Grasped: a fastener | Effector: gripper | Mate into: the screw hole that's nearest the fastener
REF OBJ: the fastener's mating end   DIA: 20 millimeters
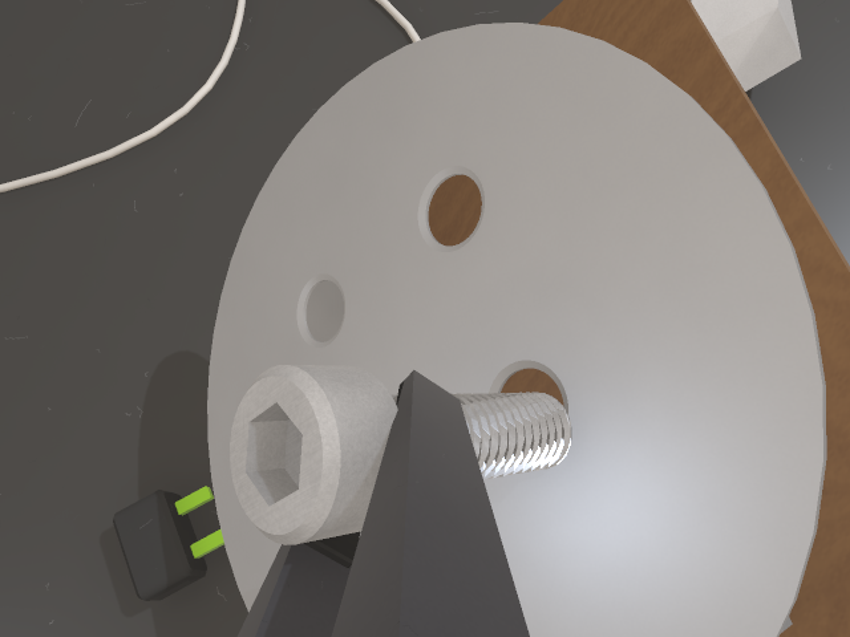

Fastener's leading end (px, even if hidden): (540, 430)
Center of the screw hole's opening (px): (525, 408)
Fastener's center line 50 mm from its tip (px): (402, 442)
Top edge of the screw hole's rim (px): (523, 368)
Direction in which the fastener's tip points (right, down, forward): [0.68, 0.06, 0.73]
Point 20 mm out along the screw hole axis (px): (478, 410)
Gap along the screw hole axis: 0.4 mm
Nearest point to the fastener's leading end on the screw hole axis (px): (525, 408)
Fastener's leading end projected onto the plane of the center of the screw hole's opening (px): (541, 430)
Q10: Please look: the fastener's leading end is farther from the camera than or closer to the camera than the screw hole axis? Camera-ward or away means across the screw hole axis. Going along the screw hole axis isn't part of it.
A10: Closer
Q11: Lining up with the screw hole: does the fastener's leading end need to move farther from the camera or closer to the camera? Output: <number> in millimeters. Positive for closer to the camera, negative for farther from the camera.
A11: -4.2
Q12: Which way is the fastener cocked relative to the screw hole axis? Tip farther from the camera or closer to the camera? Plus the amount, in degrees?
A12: Closer, 1°
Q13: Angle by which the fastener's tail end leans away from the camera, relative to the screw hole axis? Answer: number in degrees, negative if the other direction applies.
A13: +1
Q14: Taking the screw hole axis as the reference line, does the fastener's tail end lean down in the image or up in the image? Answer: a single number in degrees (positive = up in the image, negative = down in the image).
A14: -1
